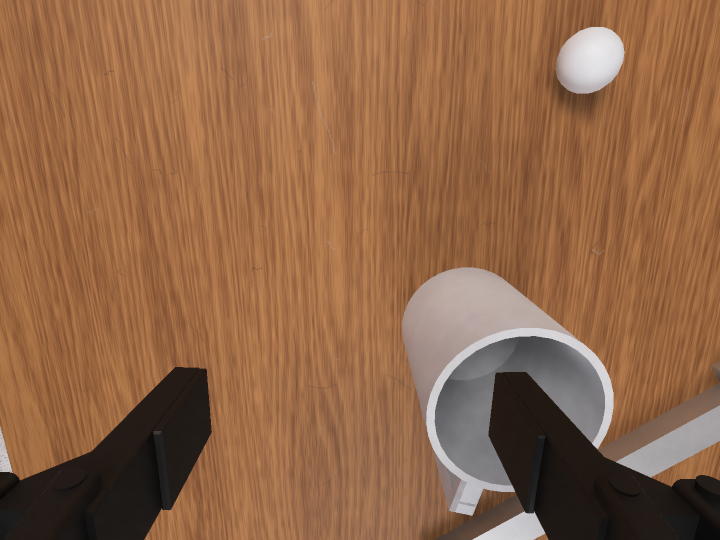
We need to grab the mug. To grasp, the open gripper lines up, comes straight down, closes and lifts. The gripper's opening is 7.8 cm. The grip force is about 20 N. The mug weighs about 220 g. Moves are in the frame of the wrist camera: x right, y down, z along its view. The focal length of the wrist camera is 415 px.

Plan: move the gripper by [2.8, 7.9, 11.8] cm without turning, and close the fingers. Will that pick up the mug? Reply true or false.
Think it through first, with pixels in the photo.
Open fingertips: [335, 474] and [474, 475]
Their height above the table: 4.8 cm
Way in: clear.
The fingers overlap it by 3.3 cm from their tips.
They meet a corner or a slope.
That's too steep for friction to hold.
Answer: false
